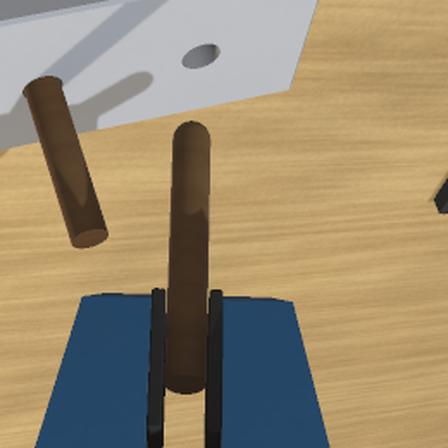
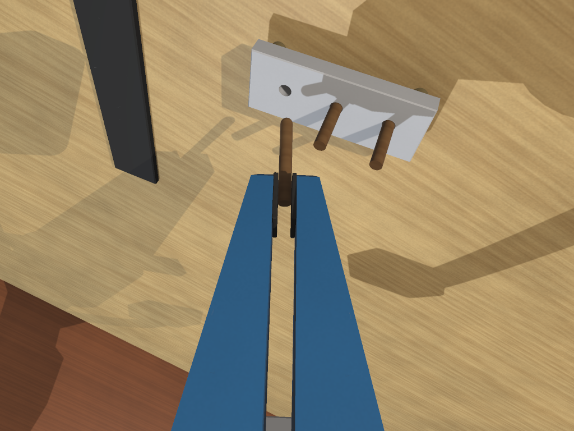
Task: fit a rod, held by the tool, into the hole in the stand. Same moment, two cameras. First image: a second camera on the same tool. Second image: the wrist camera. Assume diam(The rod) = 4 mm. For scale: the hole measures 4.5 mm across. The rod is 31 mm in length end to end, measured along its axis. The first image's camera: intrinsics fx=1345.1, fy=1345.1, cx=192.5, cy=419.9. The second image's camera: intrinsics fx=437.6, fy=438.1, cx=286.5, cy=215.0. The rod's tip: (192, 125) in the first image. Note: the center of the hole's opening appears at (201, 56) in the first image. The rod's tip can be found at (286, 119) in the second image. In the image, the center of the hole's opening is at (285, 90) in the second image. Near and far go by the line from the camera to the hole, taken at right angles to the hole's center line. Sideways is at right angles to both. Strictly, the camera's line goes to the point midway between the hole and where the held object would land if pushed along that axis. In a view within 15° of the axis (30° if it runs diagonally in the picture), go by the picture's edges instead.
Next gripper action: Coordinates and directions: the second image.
Tilt the rod's back end 20 deg left and 2 deg to the near side, pivoting on its tip. Shift the rod 4.9 mm left and 1.4 mm to the near side. Then slide it straight in.
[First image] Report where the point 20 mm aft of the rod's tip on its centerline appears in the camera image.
(187, 285)
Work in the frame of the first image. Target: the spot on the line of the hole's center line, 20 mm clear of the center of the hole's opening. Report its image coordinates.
(257, 213)
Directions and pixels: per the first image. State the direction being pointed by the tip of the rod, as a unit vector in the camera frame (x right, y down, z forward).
[0.02, -0.89, 0.45]
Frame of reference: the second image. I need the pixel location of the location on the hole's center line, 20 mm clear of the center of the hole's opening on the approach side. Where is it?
(263, 129)
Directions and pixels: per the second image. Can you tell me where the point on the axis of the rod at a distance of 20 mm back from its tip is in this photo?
(285, 171)
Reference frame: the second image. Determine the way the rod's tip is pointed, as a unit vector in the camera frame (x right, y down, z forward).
[0.02, -0.89, 0.45]
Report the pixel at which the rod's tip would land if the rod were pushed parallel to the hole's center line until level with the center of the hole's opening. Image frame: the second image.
(296, 100)
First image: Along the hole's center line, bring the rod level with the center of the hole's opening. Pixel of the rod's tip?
(165, 49)
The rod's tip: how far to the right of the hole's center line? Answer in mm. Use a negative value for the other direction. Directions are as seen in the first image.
-3.4
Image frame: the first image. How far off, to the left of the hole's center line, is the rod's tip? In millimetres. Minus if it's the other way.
3.4
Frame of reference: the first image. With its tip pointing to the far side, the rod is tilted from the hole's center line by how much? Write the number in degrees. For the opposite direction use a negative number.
13
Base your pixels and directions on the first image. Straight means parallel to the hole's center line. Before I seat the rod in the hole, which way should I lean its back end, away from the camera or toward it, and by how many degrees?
Away from the camera, by 13 degrees.
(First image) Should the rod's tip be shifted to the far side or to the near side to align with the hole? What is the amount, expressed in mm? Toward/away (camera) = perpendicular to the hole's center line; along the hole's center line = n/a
far side, 3.8 mm
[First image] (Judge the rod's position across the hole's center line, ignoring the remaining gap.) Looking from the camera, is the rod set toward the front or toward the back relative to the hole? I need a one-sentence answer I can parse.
It is set toward the front.
